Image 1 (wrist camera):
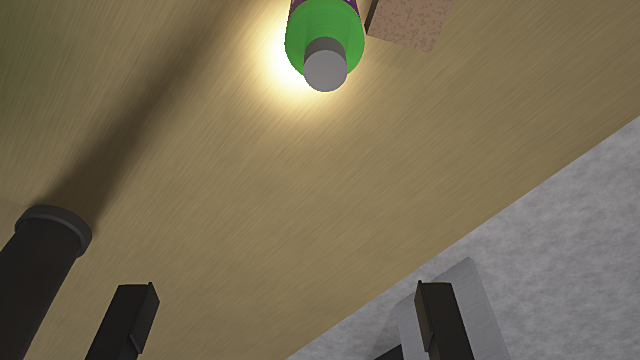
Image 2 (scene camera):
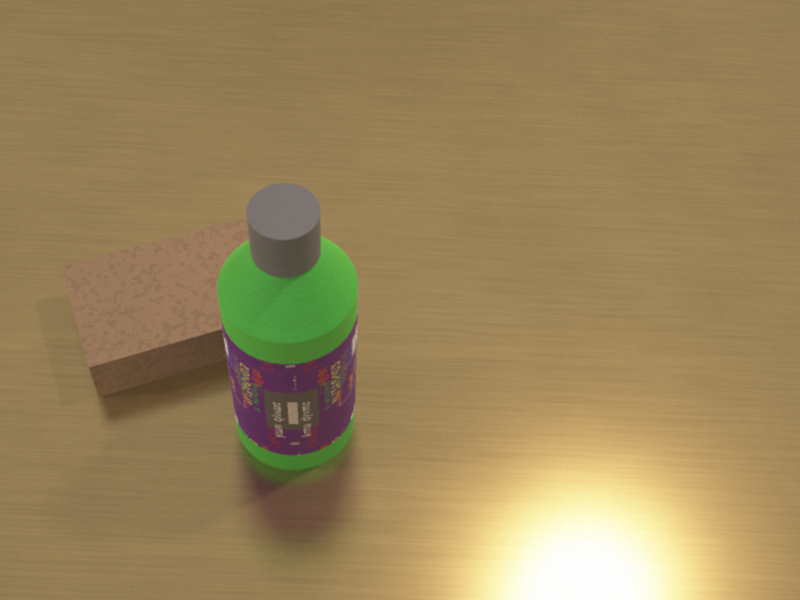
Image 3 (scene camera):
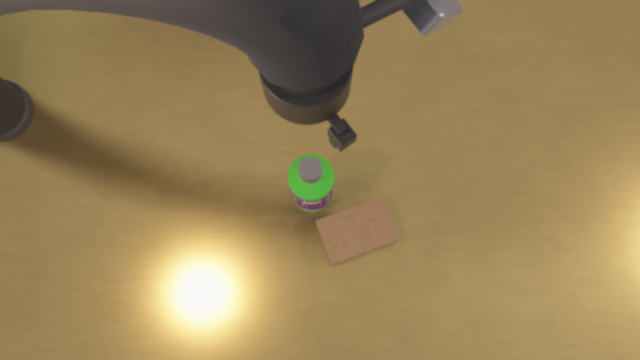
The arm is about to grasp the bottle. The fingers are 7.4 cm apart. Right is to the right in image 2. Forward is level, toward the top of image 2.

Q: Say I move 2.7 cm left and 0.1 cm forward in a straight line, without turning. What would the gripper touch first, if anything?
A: Nothing
